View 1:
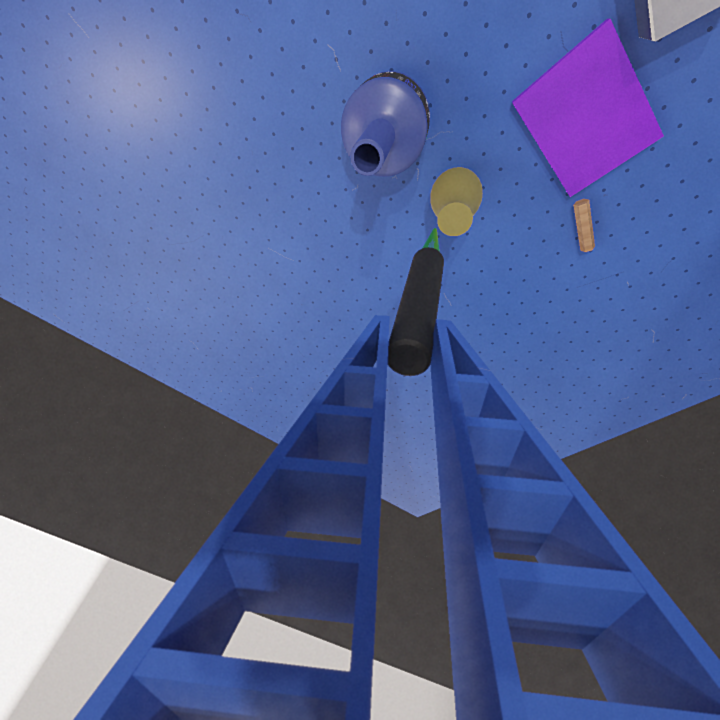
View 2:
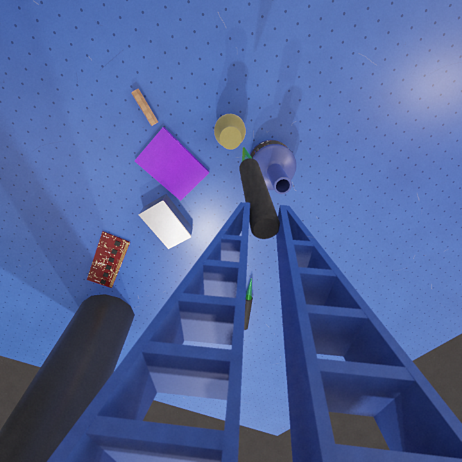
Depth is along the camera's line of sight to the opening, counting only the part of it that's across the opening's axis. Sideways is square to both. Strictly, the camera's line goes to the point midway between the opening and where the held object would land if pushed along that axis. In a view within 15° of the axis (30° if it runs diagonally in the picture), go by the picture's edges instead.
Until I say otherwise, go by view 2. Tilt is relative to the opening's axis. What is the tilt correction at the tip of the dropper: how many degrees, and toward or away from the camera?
5° away from the camera
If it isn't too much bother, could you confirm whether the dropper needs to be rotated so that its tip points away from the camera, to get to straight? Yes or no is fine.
Yes
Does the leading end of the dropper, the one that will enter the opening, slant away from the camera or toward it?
toward
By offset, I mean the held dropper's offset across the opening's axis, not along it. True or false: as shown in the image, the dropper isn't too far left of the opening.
False
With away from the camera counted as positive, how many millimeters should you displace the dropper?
40.7 mm
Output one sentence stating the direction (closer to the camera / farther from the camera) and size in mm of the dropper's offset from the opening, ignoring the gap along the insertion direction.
The dropper is 40.7 mm closer to the camera.
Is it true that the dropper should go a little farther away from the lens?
Yes
